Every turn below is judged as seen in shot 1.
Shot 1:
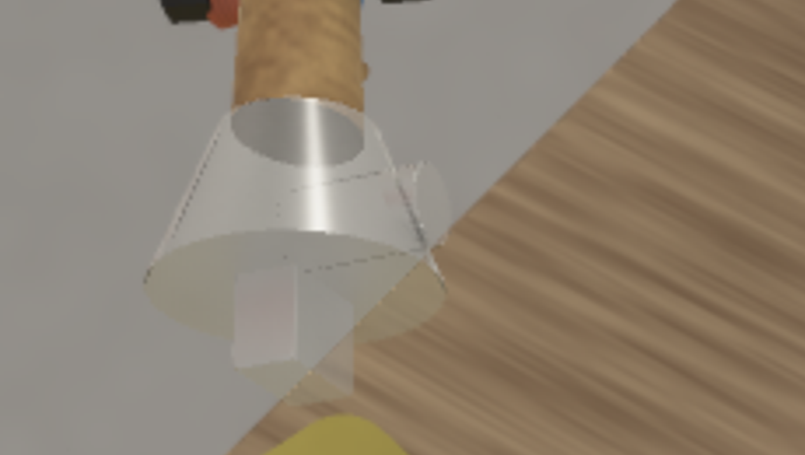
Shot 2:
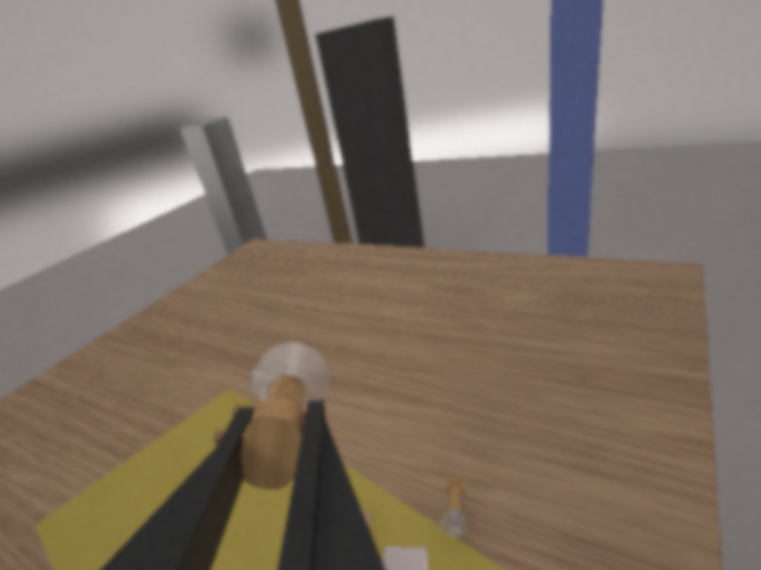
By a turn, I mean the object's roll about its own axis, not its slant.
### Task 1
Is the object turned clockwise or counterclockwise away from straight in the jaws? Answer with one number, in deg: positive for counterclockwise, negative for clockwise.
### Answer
+16
